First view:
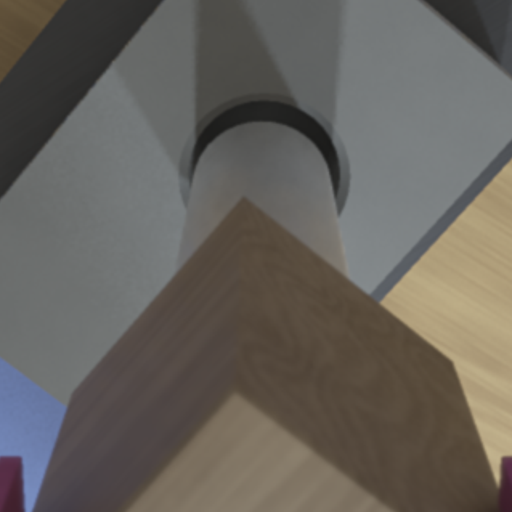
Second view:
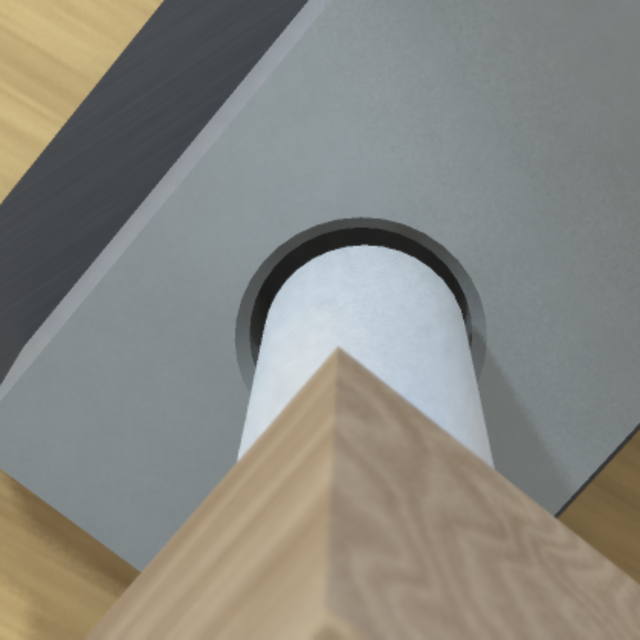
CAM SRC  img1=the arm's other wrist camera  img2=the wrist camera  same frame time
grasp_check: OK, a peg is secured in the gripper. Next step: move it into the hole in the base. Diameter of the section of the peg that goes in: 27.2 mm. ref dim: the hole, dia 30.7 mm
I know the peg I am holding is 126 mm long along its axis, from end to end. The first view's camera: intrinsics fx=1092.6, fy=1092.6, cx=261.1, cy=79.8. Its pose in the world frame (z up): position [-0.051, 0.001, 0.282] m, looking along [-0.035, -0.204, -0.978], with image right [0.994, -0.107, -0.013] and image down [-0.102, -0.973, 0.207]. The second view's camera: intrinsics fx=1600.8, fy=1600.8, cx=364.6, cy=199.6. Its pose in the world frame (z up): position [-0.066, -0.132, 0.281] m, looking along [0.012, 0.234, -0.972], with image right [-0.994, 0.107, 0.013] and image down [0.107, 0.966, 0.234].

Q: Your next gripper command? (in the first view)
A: It's lined up and straight, so guide it straight in.
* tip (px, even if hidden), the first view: [261, 185]
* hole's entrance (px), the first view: [264, 177]
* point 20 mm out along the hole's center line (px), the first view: [263, 209]
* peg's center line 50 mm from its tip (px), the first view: [261, 287]
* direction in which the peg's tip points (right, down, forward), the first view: [0.00, -0.22, 0.98]
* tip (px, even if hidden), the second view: [364, 339]
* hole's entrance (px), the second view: [361, 339]
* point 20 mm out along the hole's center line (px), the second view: [362, 390]
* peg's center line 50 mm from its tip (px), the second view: [364, 485]
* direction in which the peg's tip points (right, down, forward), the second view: [0.00, -0.22, 0.98]
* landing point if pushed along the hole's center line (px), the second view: [364, 333]
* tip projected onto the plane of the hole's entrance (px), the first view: [261, 181]
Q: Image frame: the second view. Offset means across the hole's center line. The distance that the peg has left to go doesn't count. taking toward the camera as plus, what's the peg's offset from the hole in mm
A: +0.9 mm
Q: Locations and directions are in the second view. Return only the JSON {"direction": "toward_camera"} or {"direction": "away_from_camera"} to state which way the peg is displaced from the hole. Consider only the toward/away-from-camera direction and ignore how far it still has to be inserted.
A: {"direction": "toward_camera"}
